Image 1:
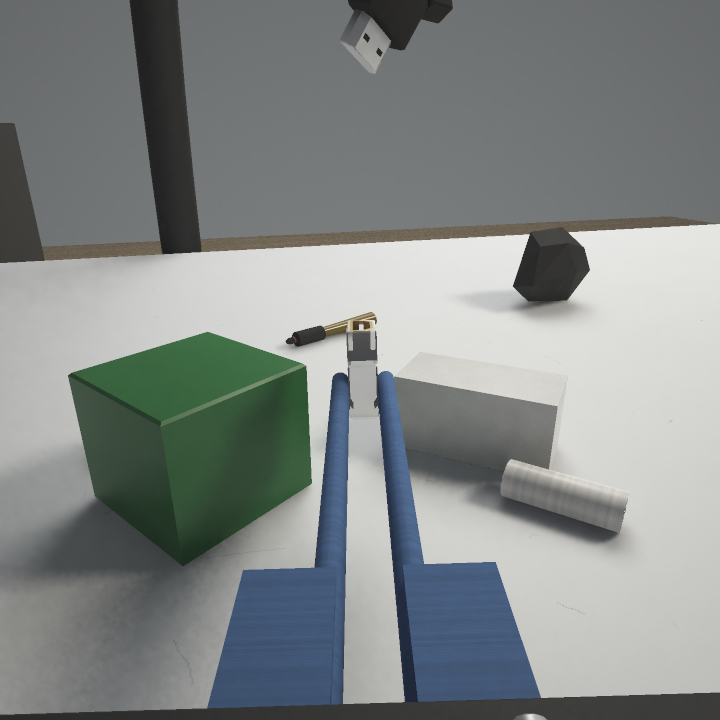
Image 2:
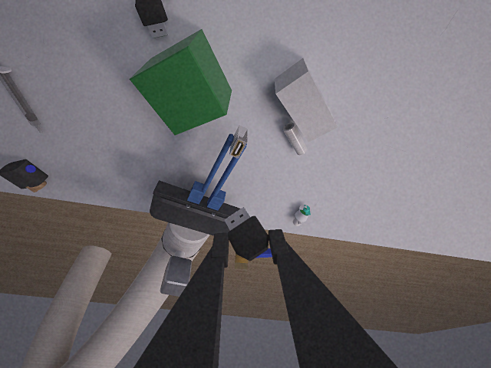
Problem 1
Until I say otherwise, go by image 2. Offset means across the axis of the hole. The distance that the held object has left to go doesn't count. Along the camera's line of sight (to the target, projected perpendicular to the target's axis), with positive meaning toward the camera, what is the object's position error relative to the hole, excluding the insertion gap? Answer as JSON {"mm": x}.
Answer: {"mm": -1.2}
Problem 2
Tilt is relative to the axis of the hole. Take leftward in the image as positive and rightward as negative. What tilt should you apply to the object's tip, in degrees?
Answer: -30.4°
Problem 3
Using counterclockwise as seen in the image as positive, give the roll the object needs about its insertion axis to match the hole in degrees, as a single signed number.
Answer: 42.4
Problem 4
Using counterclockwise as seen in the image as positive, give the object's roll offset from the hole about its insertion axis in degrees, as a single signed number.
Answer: -42.4
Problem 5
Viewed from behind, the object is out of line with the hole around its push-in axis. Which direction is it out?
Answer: Clockwise
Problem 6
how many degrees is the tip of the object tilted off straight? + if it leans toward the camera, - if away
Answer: +9.3°
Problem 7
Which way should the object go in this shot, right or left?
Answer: It should go left.
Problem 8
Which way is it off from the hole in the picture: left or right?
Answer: Right
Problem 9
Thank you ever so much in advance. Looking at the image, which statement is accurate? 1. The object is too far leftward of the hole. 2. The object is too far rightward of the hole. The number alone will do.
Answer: 2
